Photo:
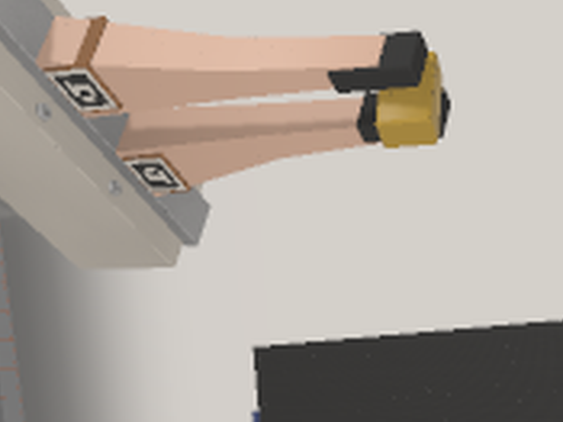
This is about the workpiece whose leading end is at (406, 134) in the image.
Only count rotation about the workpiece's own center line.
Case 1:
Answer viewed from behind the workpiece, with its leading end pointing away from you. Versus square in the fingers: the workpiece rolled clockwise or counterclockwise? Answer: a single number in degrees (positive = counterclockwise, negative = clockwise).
7
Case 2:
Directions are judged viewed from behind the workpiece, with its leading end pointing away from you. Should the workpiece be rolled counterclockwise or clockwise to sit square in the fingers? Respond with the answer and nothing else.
Clockwise
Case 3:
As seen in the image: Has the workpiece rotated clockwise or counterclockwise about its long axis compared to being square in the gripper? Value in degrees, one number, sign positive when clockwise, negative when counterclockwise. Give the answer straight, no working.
7
